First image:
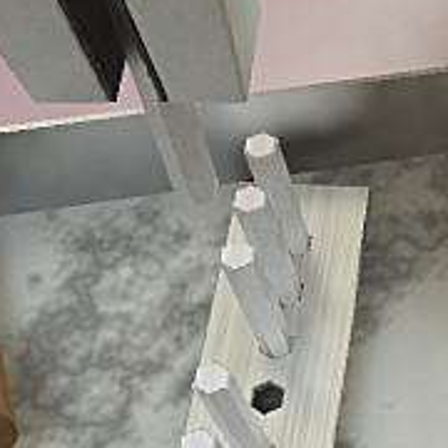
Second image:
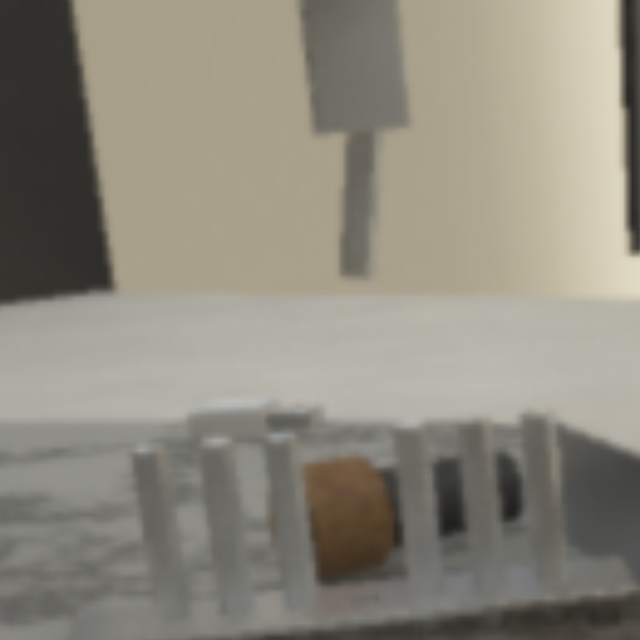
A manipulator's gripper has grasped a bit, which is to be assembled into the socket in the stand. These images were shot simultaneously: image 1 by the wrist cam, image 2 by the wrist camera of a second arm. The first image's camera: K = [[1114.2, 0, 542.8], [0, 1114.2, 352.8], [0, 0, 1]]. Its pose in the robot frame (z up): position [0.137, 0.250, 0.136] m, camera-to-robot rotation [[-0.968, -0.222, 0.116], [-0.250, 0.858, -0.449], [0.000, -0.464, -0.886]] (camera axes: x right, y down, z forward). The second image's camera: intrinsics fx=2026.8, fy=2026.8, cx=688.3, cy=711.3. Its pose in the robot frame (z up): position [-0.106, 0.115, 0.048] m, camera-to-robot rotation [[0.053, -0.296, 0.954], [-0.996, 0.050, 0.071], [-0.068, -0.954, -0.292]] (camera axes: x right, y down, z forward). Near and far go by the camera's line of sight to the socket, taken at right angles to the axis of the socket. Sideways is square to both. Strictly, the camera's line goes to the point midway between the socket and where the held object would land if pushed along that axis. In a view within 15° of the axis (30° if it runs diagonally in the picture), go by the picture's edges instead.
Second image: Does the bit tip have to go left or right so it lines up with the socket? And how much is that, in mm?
left, 4.4 mm
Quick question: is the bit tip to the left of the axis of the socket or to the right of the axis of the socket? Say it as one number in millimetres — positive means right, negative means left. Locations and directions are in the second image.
+4.4
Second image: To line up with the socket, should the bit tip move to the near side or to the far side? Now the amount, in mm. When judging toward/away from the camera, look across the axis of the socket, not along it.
far side, 1.8 mm
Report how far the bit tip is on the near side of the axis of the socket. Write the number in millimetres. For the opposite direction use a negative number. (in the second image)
+1.8
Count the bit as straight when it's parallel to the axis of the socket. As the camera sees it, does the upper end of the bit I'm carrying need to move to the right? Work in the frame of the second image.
No
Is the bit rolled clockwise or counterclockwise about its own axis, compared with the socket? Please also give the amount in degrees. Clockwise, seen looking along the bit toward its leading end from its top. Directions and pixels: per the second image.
counterclockwise, 3°
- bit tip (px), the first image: (198, 193)
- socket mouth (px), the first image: (266, 397)
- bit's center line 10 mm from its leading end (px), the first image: (177, 130)
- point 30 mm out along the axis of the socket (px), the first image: (218, 302)
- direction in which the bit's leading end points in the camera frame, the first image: [0.00, 0.61, 0.79]
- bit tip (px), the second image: (357, 277)
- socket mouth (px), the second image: (364, 598)
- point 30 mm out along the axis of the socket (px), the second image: (342, 407)
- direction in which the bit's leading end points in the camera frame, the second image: [-0.10, 0.96, 0.26]
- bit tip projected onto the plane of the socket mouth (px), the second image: (393, 598)
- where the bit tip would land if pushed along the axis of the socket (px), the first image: (282, 372)
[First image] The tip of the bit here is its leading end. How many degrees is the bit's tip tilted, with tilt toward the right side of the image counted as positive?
-5°
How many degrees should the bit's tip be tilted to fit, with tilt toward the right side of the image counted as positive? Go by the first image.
5°
